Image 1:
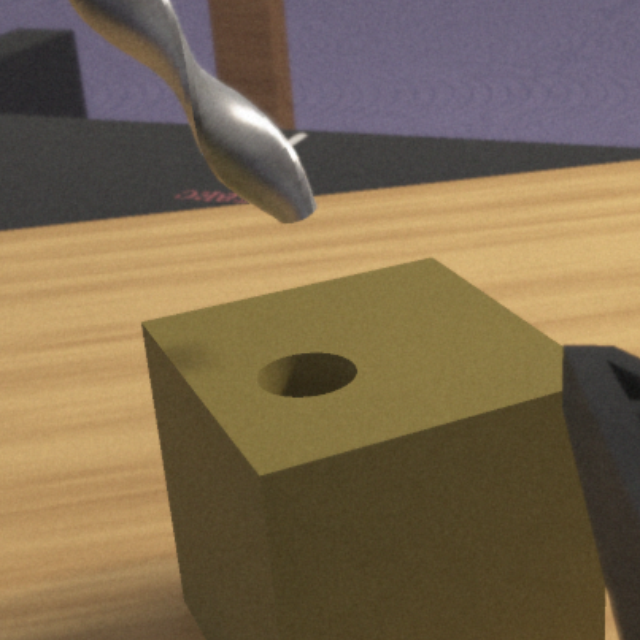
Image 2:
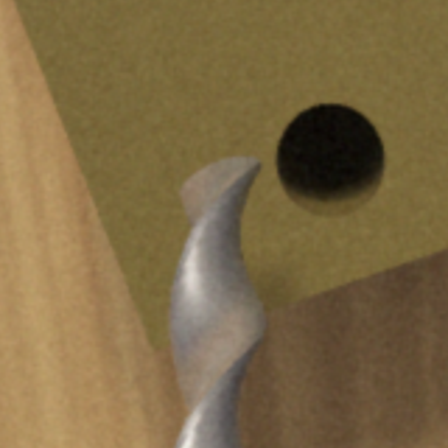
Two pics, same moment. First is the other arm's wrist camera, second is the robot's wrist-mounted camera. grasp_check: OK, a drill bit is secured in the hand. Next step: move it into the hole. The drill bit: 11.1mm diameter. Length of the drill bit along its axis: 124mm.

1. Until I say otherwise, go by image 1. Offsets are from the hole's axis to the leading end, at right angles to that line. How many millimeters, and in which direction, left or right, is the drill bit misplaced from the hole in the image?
0.7 mm, right
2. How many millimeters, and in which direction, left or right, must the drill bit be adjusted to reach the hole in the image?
0.7 mm, left
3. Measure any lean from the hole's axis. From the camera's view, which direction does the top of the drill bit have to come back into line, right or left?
Right
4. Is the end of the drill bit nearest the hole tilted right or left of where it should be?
right
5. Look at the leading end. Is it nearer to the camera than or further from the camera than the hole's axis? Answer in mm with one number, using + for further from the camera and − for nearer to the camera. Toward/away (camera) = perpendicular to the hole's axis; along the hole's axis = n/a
13.1
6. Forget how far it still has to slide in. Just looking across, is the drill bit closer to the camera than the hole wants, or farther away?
farther away
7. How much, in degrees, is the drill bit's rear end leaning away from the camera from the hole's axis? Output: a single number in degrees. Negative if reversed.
-1.8
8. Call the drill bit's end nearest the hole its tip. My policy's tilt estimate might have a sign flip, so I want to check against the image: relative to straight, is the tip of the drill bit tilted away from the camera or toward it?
The tip is tilted away from the camera.
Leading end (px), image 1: (296, 212)
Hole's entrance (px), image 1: (307, 374)
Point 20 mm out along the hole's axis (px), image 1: (294, 242)
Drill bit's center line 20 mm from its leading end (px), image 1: (207, 104)
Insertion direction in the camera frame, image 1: [0.04, 0.90, 0.43]
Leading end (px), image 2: (220, 179)
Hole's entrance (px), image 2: (330, 161)
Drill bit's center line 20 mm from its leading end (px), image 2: (218, 302)
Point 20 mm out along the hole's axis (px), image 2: (329, 186)
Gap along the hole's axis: 19.8 mm
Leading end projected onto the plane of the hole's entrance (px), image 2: (230, 154)
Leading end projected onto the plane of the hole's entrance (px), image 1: (308, 336)
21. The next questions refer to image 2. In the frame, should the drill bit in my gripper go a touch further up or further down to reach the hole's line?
down
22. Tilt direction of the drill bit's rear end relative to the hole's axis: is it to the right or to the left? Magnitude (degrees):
Right, 1.4°
